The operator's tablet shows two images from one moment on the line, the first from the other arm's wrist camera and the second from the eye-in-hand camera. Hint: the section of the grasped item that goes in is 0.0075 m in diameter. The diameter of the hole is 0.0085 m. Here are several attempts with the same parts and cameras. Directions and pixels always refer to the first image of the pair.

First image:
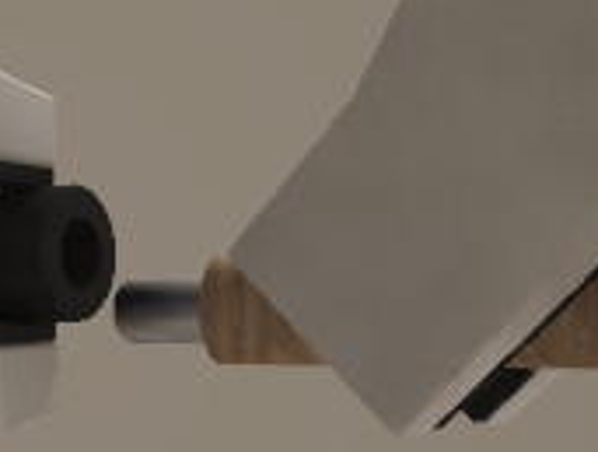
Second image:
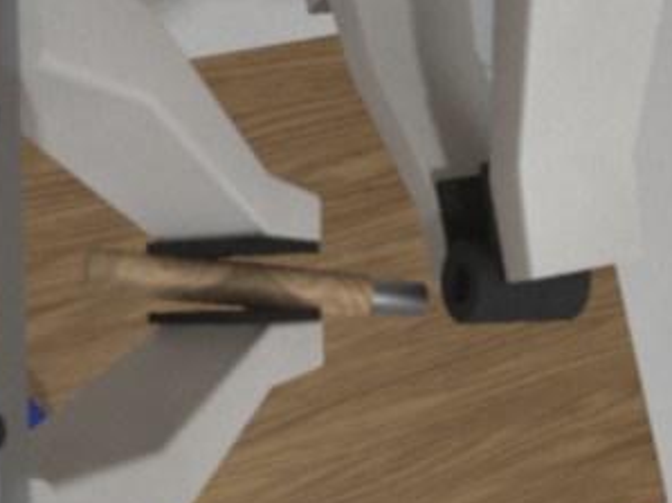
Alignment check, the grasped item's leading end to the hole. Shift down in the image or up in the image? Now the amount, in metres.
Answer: Up, 0.0069 m
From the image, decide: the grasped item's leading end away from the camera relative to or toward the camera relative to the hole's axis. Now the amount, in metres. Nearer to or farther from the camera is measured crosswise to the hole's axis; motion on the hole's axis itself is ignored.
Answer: Away, 0.0030 m
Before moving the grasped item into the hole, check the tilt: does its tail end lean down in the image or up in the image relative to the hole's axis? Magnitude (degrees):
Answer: Up, 1 degree
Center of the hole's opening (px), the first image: (81, 253)
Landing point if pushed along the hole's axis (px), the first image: (96, 311)
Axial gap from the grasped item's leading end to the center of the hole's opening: 0.0049 m

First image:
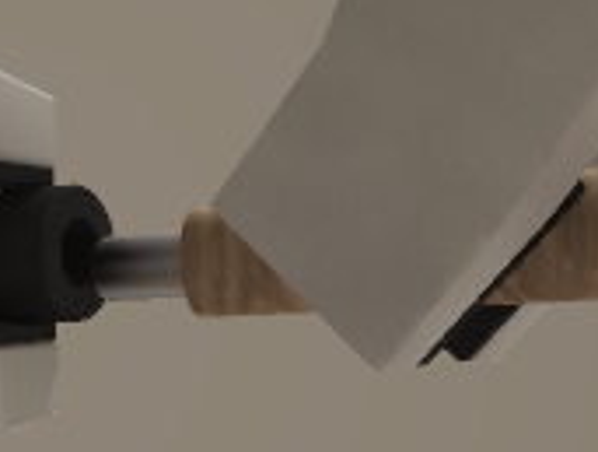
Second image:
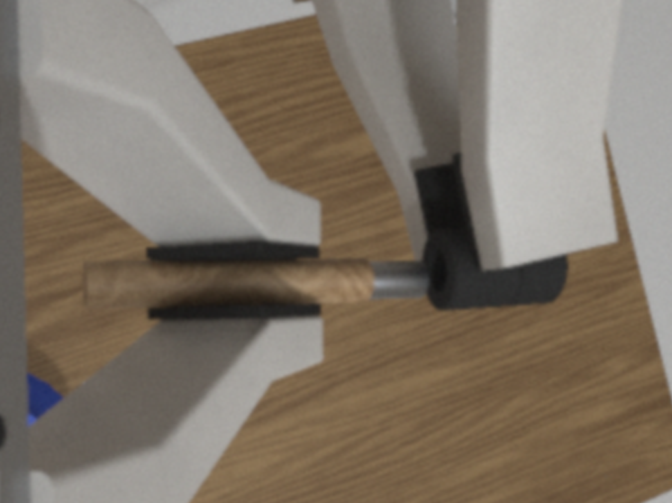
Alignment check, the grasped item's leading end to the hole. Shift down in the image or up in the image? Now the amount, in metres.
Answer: Up, 0.0020 m
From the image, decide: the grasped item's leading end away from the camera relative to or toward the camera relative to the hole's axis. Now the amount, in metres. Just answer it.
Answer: Away, 0.0014 m
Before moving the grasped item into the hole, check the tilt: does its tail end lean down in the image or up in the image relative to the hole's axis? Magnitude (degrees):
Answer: Up, 2 degrees
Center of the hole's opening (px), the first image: (81, 253)
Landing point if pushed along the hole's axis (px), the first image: (88, 269)
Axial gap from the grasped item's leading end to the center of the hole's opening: 0.0027 m

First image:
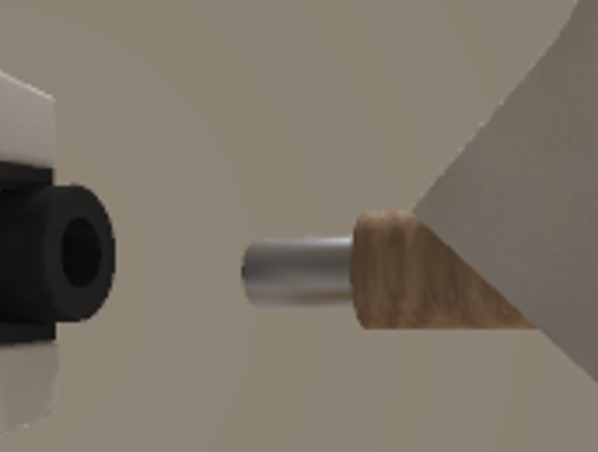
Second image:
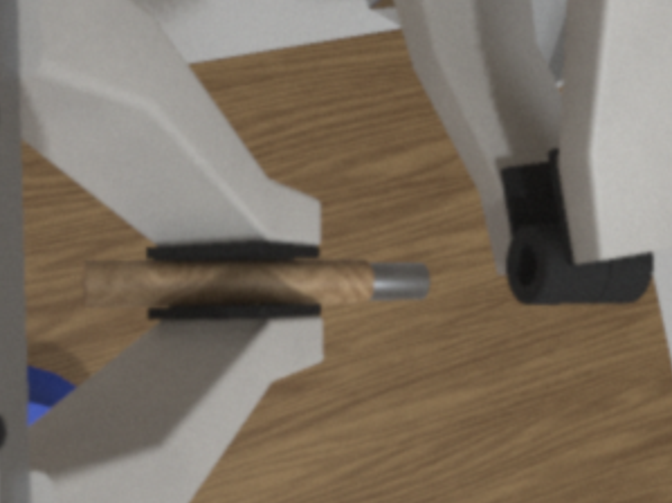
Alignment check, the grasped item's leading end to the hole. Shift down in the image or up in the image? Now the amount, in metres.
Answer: Up, 0.0029 m
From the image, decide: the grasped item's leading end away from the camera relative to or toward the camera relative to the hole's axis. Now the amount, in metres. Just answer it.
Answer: Away, 0.0028 m
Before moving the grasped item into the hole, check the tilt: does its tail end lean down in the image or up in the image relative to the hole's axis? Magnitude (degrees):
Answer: 0 degrees
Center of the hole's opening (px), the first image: (81, 253)
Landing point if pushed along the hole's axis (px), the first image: (94, 277)
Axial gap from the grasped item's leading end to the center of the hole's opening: 0.0211 m

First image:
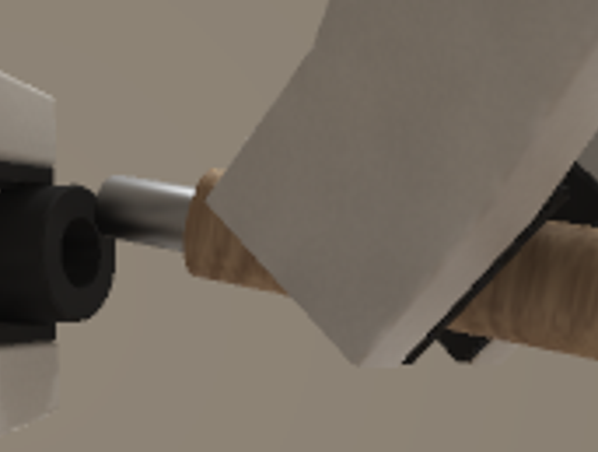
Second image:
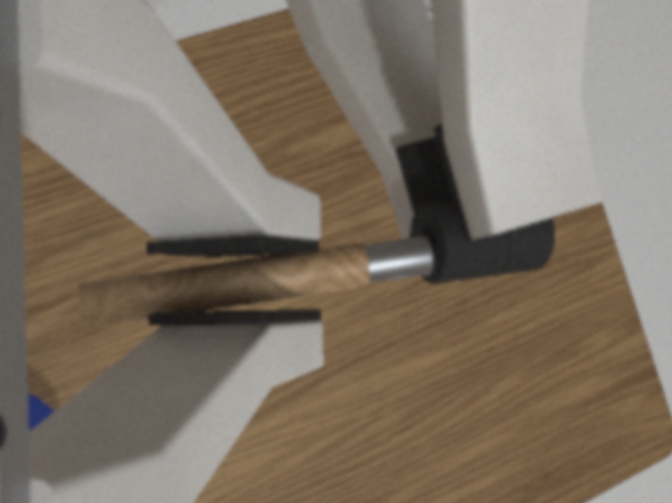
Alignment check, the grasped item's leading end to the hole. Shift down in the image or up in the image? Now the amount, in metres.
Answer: Down, 0.0054 m
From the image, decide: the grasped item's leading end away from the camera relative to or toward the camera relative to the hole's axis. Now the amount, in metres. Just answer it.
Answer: Away, 0.0026 m
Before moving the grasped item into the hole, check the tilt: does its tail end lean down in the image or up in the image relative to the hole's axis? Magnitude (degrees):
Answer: Down, 12 degrees
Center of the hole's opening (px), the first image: (81, 253)
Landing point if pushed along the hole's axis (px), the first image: (91, 207)
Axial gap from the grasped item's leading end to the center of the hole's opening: 0.0027 m
